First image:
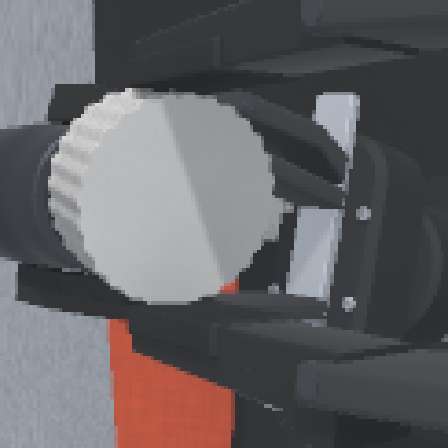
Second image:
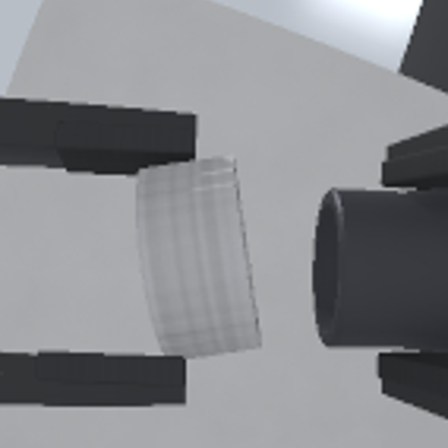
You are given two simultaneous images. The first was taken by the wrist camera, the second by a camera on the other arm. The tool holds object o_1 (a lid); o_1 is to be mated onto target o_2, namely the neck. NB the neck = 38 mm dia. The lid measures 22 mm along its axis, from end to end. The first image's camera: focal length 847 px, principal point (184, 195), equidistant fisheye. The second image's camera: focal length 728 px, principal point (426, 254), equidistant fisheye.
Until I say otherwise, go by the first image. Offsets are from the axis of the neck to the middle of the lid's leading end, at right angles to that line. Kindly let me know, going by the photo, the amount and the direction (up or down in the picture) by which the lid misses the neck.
Up, 3.5 mm

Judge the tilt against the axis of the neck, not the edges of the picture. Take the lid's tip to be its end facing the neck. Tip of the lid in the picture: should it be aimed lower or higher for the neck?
lower

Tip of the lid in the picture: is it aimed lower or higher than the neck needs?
higher

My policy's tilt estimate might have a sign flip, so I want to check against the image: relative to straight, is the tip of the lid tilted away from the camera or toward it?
The tip is tilted away from the camera.
